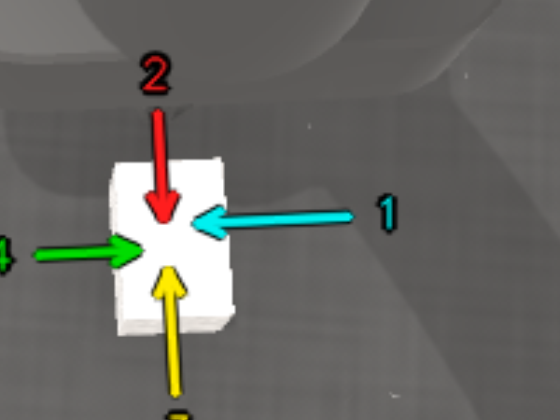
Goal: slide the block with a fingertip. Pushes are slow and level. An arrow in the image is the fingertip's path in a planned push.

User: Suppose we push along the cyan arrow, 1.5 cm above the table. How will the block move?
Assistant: It slides, and turns counterclockwise by about 10° (seen from above).
